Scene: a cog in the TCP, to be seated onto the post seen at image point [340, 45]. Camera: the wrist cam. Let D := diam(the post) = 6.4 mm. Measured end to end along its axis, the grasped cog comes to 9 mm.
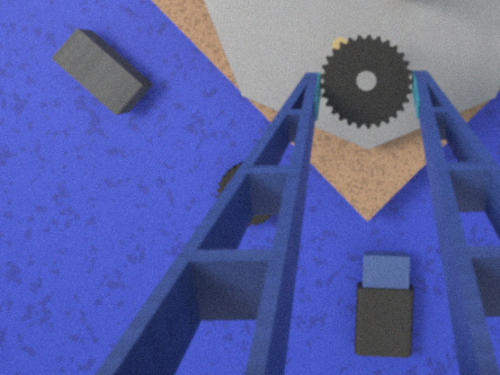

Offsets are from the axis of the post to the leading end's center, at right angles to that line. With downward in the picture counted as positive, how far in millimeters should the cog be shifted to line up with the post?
-13.2 mm
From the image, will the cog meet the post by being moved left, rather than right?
Yes
